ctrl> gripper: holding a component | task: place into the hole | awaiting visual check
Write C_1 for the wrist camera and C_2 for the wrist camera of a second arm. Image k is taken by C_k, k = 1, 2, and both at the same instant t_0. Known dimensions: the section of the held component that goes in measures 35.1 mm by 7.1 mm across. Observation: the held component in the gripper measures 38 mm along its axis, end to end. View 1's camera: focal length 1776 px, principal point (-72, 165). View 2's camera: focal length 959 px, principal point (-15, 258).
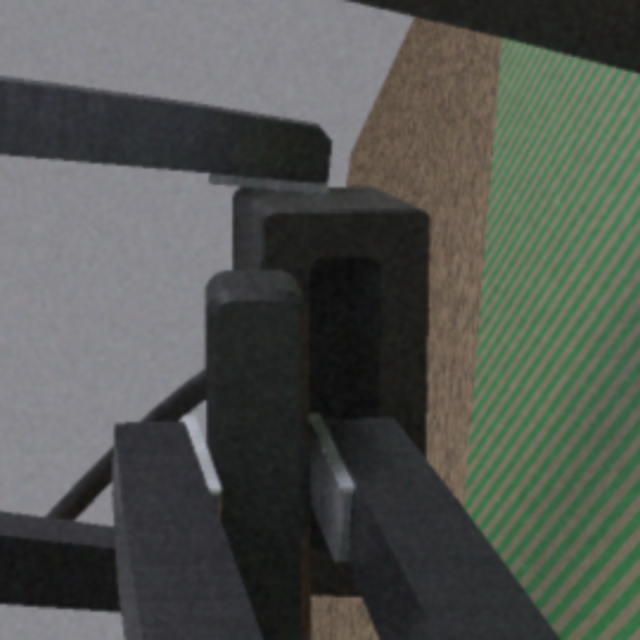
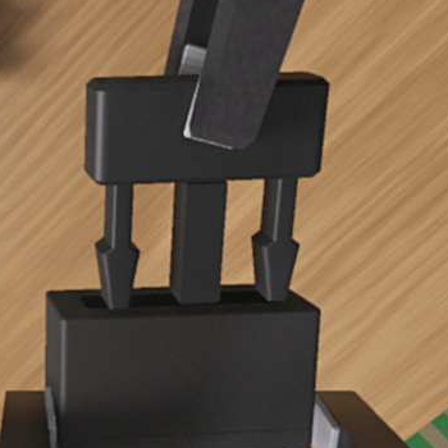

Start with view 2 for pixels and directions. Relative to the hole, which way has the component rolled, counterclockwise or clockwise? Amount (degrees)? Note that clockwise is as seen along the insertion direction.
counterclockwise, 1°
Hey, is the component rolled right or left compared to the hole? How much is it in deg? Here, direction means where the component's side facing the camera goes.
right, 1°
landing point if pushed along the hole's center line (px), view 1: (243, 398)
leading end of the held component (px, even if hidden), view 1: (247, 405)
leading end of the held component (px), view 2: (193, 297)
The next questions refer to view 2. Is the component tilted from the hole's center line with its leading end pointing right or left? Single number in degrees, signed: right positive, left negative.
-1
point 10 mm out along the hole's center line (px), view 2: (179, 247)
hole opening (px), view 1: (344, 405)
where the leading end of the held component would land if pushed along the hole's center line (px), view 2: (192, 317)
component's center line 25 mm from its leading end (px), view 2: (202, 158)
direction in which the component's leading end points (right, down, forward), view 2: [0.01, 0.94, 0.33]
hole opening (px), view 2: (178, 299)
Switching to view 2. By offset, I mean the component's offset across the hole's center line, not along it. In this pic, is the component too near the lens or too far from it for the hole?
Too near
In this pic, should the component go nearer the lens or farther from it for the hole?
Farther
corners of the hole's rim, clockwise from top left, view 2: (78, 296), (263, 290), (280, 302), (86, 308)
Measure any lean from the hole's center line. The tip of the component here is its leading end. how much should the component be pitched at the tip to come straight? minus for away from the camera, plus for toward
+6°
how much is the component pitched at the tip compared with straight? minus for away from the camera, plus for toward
-6°
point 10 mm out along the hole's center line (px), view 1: (360, 424)
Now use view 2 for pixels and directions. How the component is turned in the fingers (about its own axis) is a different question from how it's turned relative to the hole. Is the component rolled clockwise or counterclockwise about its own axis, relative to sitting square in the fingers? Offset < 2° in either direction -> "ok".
ok
